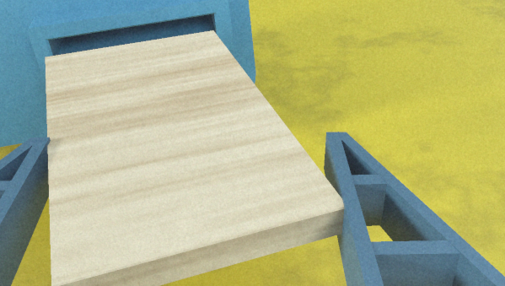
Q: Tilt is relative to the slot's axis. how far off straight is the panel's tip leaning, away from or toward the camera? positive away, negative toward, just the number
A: +2.6°
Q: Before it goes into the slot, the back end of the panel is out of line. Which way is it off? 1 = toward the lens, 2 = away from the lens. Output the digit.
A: 1
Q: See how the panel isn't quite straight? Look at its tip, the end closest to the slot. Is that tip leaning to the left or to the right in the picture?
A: Left
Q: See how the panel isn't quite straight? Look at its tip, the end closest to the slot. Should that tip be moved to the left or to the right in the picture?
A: Right
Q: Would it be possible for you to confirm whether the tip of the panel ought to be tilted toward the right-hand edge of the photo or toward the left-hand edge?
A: It ought to be tilted toward the right-hand edge.
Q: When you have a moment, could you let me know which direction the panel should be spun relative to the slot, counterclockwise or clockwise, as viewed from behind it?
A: Counterclockwise
